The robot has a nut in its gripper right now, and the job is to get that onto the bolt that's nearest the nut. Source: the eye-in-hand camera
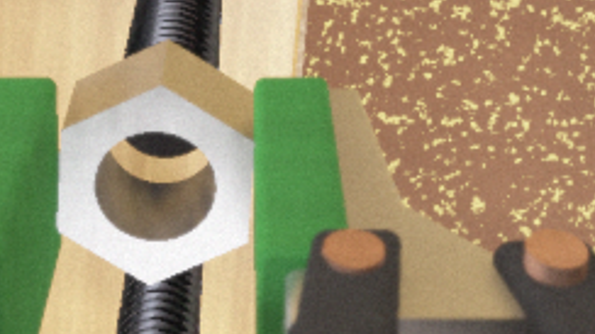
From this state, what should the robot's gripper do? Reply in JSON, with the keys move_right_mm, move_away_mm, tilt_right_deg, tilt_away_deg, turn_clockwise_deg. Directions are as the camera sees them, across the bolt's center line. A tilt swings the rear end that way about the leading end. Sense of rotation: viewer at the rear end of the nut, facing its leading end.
{"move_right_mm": 0.0, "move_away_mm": 0.0, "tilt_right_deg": 0, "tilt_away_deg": 0, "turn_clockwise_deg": 0}

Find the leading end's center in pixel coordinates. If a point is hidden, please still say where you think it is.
(162, 132)

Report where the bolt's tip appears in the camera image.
(164, 113)

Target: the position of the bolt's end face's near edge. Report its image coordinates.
(171, 66)

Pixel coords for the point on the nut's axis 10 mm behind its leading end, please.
(155, 186)

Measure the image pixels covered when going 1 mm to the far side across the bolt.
8.2

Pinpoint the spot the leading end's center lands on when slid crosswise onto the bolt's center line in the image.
(162, 132)

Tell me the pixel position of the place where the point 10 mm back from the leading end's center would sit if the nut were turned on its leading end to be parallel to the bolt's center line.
(155, 185)

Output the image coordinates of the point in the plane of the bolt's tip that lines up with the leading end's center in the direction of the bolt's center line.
(165, 113)
